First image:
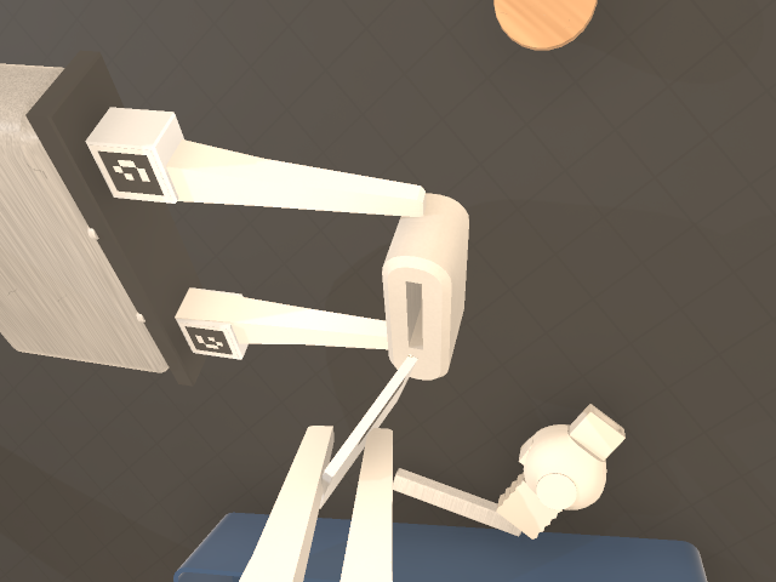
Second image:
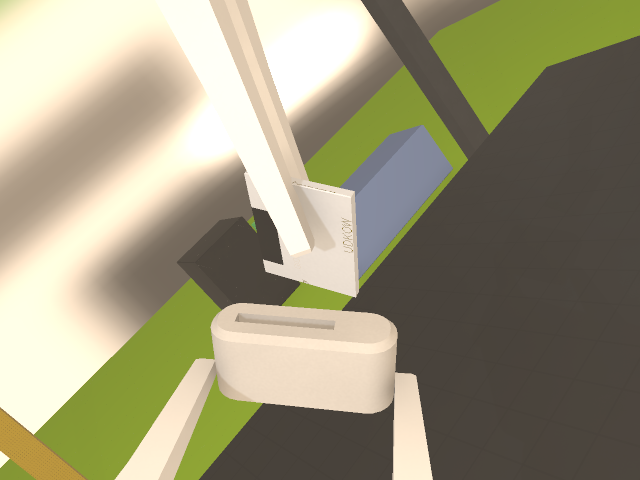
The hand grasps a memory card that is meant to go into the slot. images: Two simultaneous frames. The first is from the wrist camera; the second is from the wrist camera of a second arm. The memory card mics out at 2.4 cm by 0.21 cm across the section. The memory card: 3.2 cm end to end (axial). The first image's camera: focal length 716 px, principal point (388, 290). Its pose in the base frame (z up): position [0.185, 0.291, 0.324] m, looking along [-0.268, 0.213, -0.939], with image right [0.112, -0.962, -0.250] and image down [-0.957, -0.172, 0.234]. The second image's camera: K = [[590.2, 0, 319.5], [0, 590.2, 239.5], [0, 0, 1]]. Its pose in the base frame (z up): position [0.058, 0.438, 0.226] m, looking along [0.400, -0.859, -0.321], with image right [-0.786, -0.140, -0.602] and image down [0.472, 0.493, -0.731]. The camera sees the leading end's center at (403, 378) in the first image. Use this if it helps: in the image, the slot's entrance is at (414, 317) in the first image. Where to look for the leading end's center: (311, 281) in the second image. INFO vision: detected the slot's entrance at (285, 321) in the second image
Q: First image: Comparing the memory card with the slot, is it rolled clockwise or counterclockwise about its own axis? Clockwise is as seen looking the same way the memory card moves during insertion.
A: clockwise
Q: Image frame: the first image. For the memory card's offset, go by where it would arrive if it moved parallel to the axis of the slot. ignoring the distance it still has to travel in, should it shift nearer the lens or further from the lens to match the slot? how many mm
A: nearer the lens, 6.9 mm
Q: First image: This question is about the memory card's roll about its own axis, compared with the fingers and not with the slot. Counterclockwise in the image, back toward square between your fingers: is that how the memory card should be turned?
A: Yes
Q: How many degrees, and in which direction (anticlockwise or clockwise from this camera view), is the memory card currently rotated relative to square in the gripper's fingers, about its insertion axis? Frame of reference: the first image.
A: 15.6°, clockwise
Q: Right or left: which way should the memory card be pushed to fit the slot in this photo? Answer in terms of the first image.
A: It should be pushed to the left.
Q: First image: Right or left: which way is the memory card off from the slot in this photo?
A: It's off to the right.
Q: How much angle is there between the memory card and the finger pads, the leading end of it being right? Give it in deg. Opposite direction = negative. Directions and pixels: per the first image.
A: 28.2
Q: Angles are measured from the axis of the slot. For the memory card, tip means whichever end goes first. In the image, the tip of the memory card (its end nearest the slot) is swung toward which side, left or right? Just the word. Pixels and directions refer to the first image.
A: right
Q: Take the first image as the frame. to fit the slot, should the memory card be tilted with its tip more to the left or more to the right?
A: left
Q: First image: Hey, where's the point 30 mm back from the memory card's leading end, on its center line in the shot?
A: (327, 483)
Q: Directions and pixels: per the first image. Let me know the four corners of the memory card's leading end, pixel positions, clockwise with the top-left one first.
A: (410, 353), (418, 358), (396, 401), (389, 396)
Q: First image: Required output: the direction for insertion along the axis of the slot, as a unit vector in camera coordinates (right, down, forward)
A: [0.26, -0.76, 0.60]
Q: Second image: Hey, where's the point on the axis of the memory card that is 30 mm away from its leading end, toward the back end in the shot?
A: (298, 188)
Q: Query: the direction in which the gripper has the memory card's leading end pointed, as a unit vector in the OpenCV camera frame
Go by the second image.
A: [0.08, 0.69, 0.72]
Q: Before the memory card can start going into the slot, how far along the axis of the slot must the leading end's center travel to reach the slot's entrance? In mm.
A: 12.5 mm
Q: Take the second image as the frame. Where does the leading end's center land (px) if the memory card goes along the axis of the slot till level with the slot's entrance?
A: (312, 322)
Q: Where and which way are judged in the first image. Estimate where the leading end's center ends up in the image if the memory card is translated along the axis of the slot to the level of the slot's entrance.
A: (416, 335)
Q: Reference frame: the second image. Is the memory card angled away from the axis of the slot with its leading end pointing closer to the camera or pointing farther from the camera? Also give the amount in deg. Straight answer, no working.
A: farther, 16.6 degrees
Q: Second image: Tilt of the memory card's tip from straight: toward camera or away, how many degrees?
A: Away, 16.6°
